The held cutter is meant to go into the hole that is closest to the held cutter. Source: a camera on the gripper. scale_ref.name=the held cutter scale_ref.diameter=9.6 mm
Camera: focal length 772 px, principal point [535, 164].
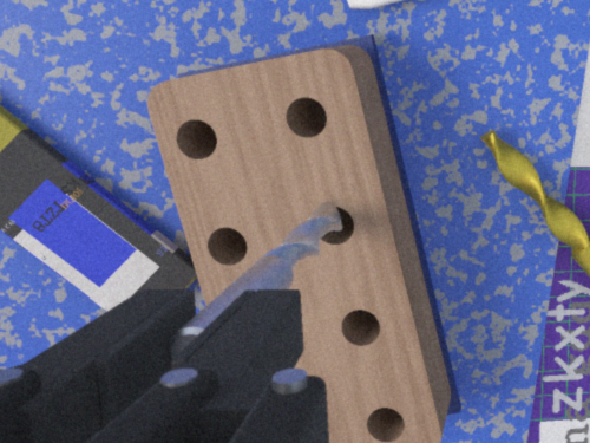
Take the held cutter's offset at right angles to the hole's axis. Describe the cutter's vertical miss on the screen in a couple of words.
Too far up

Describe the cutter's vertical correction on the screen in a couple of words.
Move it down
